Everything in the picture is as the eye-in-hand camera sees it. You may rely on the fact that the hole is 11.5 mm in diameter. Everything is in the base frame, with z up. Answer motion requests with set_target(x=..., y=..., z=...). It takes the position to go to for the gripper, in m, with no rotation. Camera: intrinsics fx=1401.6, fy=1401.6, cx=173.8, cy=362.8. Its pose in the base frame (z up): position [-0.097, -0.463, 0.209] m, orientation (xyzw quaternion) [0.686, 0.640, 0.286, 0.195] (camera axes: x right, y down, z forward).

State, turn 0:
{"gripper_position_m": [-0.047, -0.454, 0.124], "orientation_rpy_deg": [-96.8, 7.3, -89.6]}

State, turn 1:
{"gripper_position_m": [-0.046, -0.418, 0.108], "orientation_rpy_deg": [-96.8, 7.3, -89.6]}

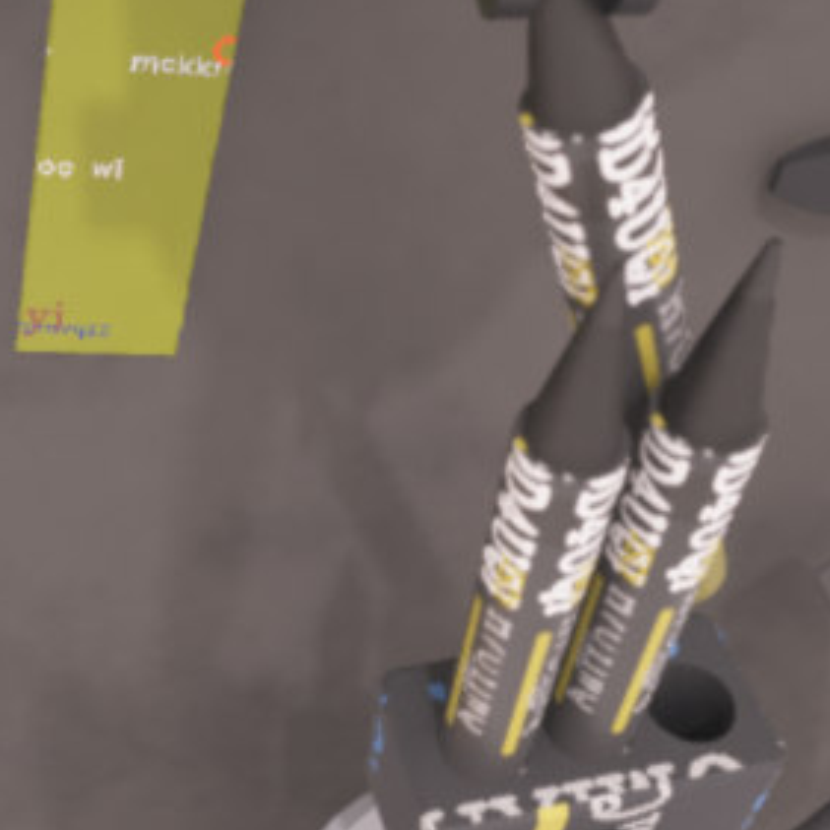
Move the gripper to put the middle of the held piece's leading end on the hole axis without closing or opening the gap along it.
set_target(x=-0.045, y=-0.419, z=0.120)
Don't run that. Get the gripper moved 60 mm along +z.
set_target(x=-0.046, y=-0.418, z=0.168)
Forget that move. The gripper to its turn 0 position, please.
set_target(x=-0.047, y=-0.454, z=0.124)
